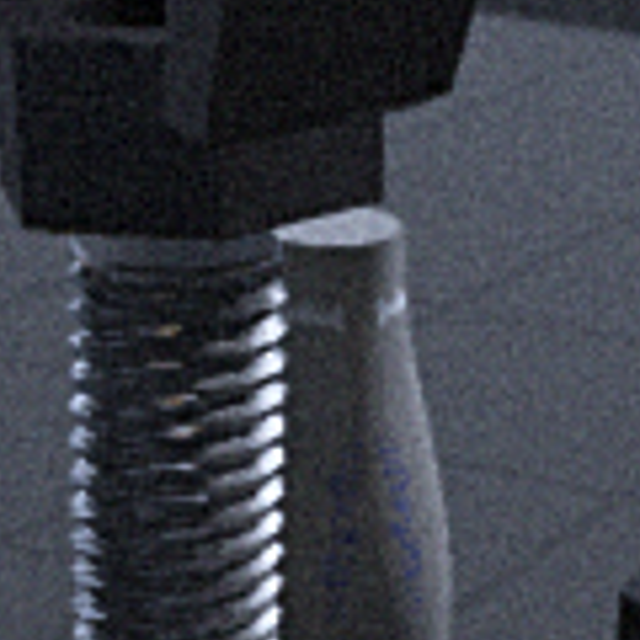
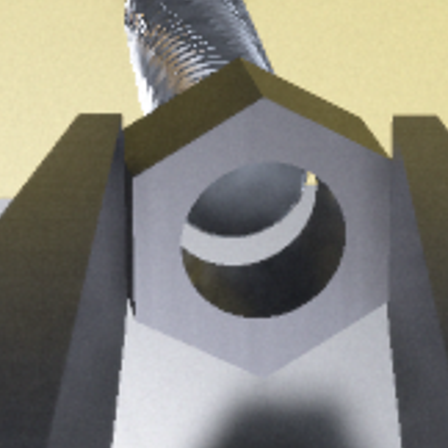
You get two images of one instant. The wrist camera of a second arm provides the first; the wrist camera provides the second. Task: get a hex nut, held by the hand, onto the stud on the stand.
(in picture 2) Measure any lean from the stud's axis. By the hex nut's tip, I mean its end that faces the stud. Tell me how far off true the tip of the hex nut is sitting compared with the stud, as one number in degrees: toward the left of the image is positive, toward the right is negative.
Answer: 4°

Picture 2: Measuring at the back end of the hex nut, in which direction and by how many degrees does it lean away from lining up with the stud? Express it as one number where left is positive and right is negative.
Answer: -4°

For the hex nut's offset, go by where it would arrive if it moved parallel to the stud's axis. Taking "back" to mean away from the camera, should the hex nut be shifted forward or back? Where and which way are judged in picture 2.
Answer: forward

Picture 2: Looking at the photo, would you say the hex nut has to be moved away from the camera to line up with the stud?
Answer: No
